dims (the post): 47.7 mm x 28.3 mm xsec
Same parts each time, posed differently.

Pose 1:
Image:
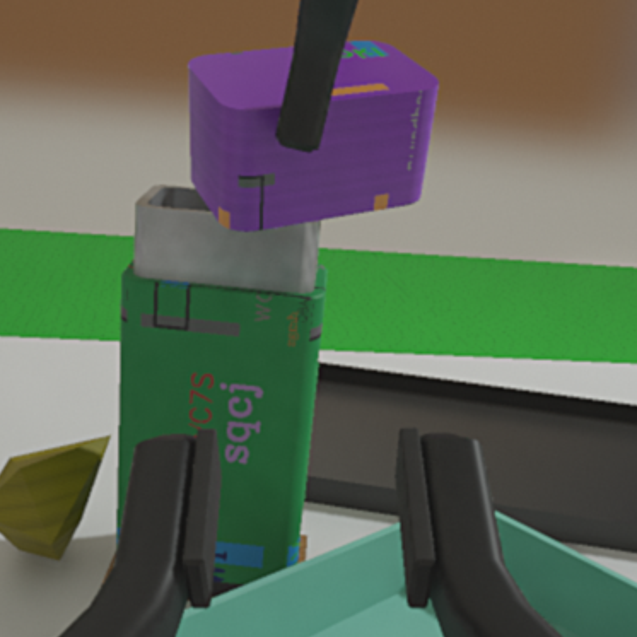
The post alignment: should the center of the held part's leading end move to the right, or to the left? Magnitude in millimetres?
left, 18.3 mm

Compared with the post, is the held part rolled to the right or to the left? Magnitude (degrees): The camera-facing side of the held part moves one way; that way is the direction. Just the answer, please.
right, 27°

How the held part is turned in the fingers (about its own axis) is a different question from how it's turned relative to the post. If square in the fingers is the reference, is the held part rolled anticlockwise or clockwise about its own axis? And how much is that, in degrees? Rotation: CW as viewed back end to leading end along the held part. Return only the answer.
anticlockwise, 27°

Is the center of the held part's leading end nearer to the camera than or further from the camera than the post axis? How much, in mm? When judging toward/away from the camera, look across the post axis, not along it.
nearer, 12.9 mm

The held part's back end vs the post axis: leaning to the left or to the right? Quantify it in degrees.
left, 2°

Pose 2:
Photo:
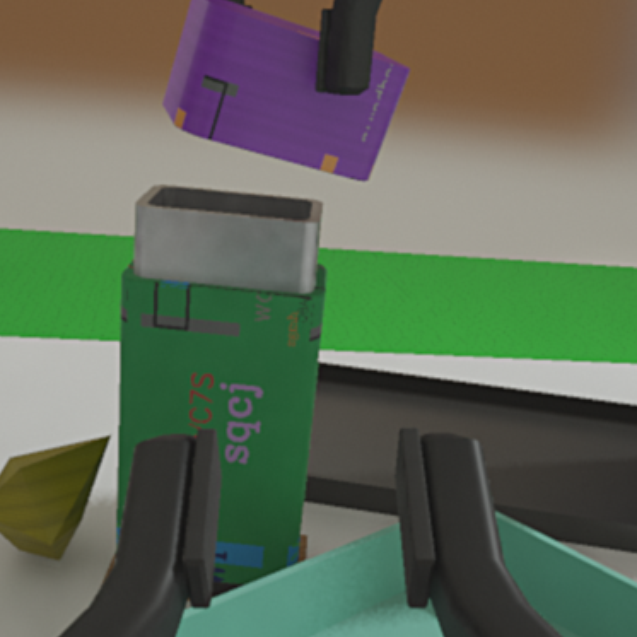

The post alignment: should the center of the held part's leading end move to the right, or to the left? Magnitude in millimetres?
left, 7.4 mm

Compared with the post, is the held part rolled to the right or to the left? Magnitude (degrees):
right, 19°

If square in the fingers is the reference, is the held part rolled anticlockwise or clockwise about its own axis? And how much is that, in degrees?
clockwise, 21°

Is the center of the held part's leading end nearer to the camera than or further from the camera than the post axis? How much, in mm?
further, 0.7 mm

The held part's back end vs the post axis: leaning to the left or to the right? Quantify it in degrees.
right, 14°

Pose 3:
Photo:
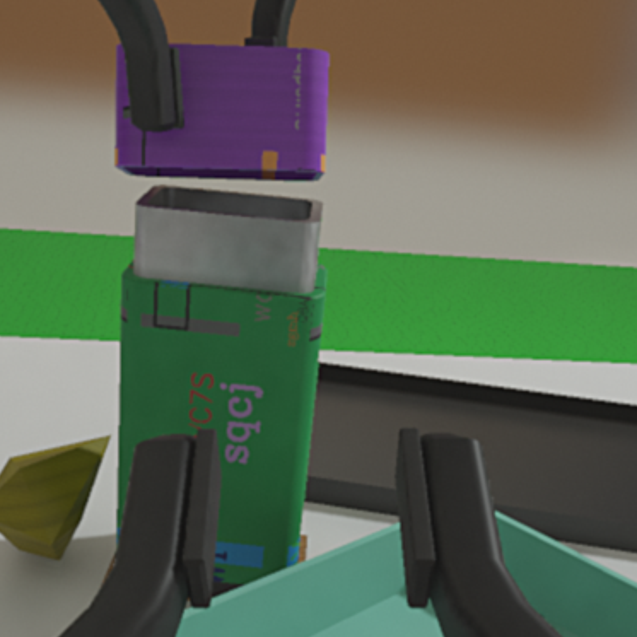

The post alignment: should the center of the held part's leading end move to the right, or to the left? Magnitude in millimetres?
right, 3.3 mm

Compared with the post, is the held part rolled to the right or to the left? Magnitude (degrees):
right, 5°

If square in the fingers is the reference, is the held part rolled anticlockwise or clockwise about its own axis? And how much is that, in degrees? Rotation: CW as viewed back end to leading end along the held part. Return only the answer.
anticlockwise, 31°

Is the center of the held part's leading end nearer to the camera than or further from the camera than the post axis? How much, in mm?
further, 0.4 mm

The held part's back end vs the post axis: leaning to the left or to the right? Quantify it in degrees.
left, 2°

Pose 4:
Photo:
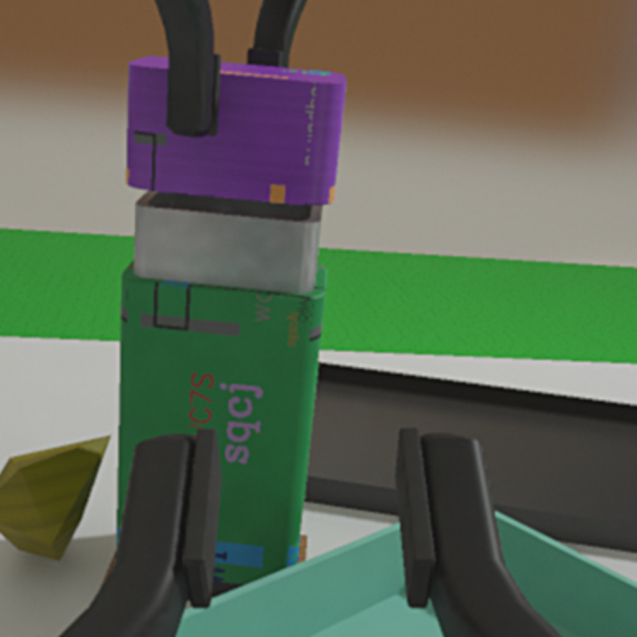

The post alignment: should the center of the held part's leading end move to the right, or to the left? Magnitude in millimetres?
right, 0.1 mm

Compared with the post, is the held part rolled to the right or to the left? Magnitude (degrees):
right, 1°

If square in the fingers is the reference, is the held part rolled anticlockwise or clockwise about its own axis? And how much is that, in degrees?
anticlockwise, 18°

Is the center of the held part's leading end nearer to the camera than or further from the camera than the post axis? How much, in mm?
0.0 mm

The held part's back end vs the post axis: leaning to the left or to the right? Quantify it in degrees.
0°

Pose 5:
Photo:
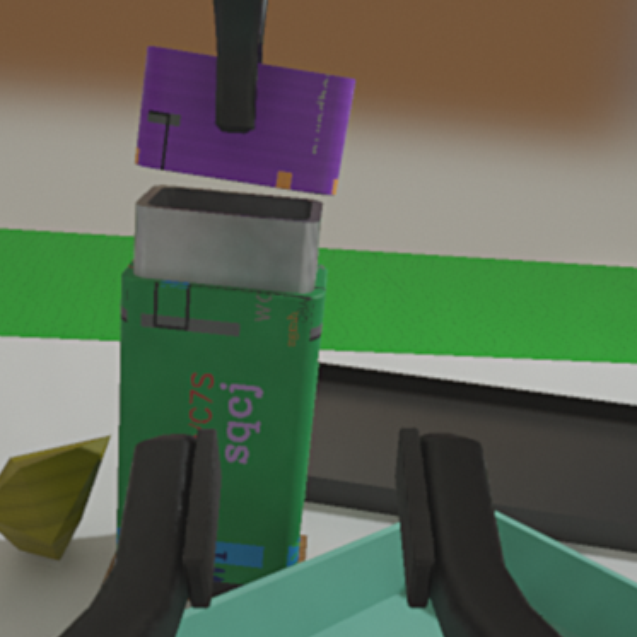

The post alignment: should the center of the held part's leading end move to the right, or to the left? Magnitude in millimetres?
left, 0.8 mm

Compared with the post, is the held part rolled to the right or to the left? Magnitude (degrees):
right, 4°

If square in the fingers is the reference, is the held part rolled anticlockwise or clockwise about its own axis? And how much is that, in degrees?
0°

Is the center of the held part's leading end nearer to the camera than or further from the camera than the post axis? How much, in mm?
further, 7.0 mm

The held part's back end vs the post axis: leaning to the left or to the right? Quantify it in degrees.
right, 4°

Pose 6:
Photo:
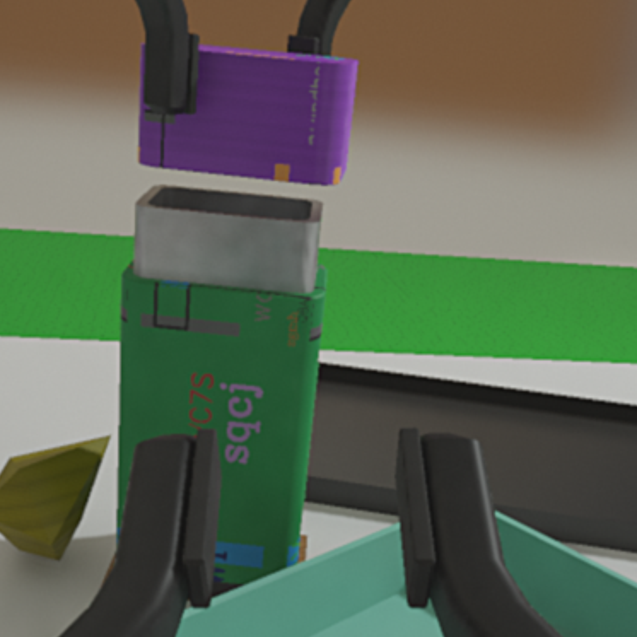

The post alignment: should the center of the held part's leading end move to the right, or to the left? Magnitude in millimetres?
left, 2.6 mm

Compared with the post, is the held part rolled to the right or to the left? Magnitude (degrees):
left, 4°

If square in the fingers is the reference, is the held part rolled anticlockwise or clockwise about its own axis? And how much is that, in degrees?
anticlockwise, 31°

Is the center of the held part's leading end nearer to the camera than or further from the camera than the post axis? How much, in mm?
further, 5.6 mm

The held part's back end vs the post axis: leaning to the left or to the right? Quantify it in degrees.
0°

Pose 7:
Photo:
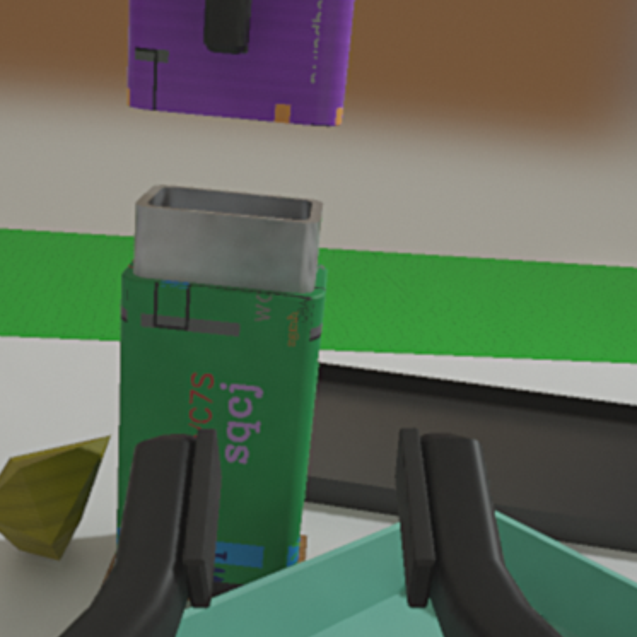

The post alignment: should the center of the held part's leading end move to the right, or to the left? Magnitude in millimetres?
0.0 mm

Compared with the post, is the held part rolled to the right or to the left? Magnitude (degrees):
0°

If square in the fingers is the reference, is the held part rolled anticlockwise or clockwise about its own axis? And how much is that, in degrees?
0°

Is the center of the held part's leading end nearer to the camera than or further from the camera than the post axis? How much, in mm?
0.0 mm

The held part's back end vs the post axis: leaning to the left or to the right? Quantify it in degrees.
0°

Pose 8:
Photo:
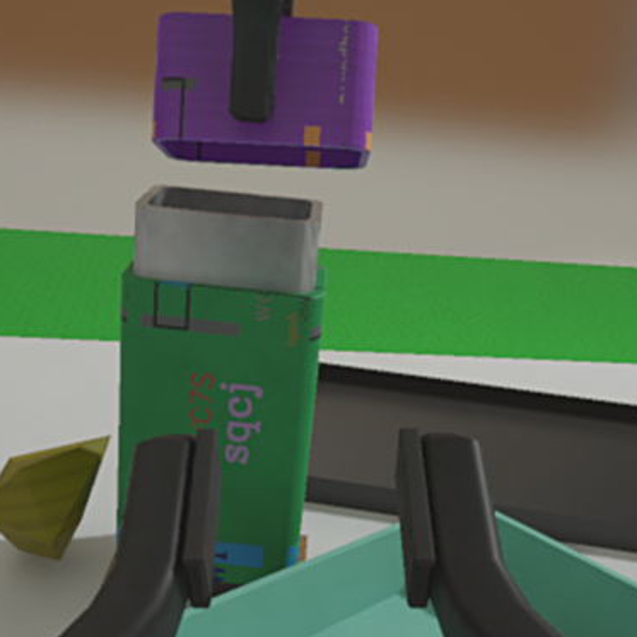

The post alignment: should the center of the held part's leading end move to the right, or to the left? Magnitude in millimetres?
left, 7.0 mm

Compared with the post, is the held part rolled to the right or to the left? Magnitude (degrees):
0°

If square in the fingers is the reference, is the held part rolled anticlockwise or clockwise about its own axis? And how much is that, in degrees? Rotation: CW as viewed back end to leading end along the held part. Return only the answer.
anticlockwise, 1°

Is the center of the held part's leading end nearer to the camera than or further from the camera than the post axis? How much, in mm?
nearer, 8.2 mm

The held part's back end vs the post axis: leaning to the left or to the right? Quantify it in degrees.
left, 1°
